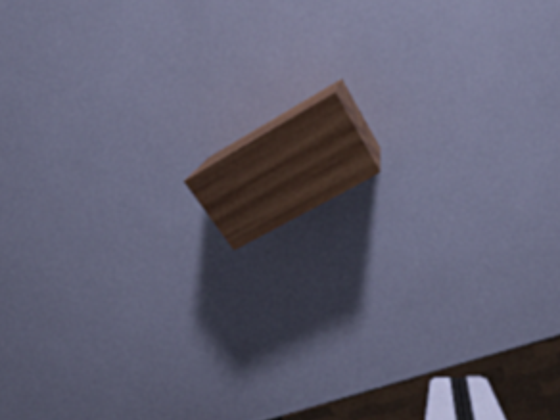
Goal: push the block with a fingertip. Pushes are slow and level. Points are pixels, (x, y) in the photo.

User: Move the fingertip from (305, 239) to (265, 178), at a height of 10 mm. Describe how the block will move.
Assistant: It slides, and turns clockwise by about 20° (seen from above).
